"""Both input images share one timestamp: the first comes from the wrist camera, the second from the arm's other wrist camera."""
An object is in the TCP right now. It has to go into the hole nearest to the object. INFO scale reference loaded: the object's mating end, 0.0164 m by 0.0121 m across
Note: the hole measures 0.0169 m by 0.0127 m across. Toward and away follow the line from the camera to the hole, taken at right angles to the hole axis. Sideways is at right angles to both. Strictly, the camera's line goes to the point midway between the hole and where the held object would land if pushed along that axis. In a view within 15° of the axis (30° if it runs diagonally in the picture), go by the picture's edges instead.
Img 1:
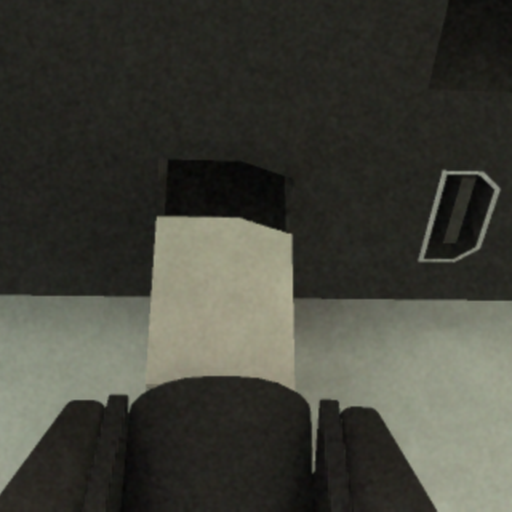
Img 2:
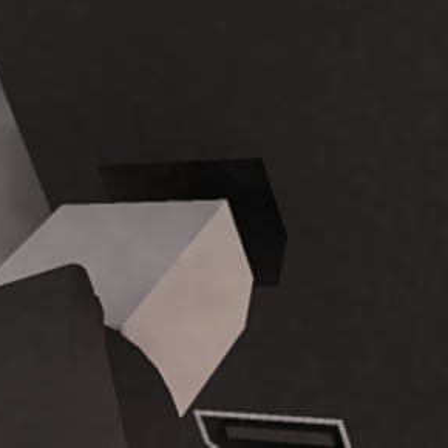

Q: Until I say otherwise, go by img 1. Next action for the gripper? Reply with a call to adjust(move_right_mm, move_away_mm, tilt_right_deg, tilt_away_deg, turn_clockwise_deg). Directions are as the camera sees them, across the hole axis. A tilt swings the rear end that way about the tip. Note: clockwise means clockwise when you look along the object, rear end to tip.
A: adjust(0.1, 0.0, 0, 0, 0)
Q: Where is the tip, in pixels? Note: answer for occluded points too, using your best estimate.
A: [223, 265]
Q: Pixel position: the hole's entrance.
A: [225, 214]
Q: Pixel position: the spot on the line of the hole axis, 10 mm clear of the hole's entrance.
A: [223, 302]
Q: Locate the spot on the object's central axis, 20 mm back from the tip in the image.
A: [218, 468]
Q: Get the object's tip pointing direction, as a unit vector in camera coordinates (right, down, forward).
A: [-0.05, -0.77, 0.64]
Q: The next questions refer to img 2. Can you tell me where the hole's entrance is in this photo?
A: [198, 225]
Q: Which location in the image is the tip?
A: [165, 263]
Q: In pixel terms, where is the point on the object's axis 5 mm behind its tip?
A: [135, 298]
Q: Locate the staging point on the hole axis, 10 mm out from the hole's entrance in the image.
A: [142, 292]
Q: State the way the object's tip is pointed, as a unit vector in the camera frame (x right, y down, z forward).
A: [0.45, -0.43, 0.78]
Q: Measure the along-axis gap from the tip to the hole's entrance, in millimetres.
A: 6 mm
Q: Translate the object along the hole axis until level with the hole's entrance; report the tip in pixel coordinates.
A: [197, 224]
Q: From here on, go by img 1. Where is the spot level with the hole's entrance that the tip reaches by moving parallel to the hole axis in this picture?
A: [224, 213]
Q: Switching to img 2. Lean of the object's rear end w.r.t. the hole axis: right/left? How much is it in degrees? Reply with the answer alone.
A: 0°
